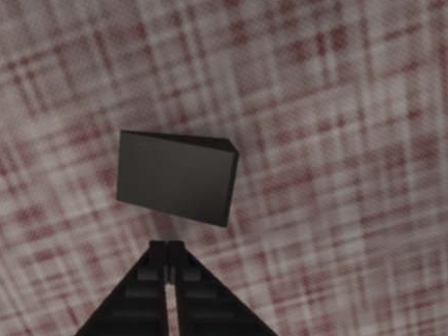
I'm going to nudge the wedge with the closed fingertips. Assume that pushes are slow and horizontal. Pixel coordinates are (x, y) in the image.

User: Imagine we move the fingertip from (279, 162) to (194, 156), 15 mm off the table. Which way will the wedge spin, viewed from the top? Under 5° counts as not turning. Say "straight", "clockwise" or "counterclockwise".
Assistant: counterclockwise
